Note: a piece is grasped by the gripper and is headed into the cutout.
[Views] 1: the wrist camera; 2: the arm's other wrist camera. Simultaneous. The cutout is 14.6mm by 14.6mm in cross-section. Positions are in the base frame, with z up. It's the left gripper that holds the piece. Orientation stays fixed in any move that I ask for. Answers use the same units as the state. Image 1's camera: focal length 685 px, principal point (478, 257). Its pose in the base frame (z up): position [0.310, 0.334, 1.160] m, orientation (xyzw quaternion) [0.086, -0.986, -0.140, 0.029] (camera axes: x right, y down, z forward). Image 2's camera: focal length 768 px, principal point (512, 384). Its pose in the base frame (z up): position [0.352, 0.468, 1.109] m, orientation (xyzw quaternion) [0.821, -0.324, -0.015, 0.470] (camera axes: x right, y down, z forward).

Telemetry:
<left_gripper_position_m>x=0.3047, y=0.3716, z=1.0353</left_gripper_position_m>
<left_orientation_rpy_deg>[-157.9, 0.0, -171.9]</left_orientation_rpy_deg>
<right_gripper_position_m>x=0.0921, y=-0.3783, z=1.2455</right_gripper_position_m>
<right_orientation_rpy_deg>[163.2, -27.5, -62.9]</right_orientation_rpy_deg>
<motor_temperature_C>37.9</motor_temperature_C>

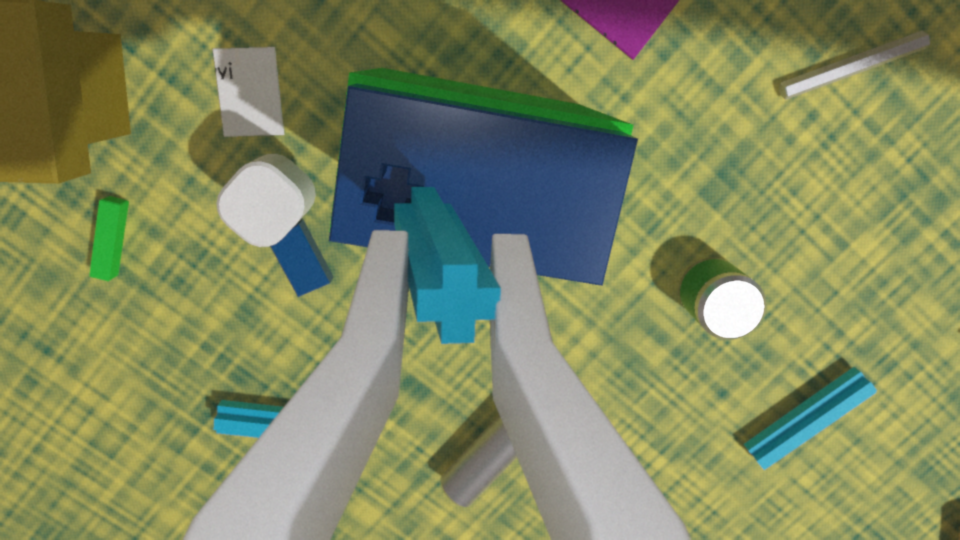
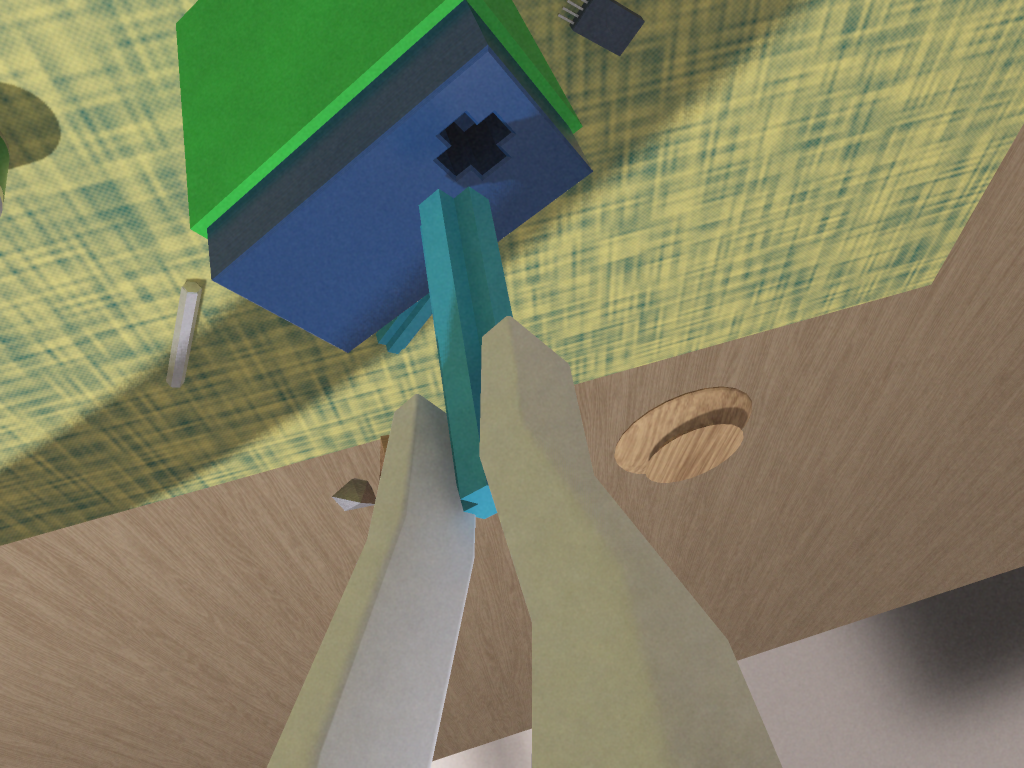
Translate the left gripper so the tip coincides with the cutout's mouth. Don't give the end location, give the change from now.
x=0.0088, y=-0.0008, z=-0.0127
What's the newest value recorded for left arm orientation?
[-157.9, 0.0, -171.9]
